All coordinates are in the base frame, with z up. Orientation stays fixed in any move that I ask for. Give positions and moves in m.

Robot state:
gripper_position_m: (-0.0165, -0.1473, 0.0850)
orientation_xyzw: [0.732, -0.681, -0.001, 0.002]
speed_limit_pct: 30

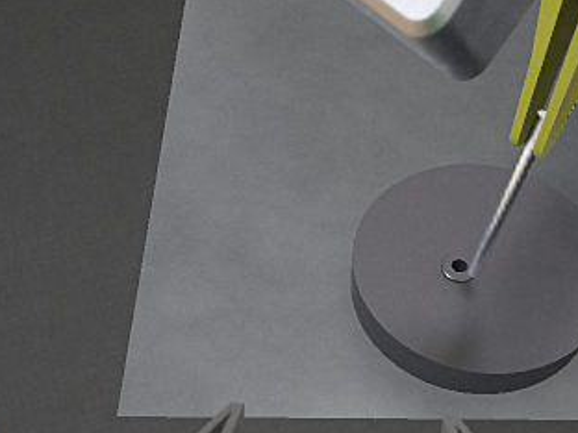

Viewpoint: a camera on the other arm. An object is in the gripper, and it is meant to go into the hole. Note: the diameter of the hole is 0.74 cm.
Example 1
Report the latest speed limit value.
30%
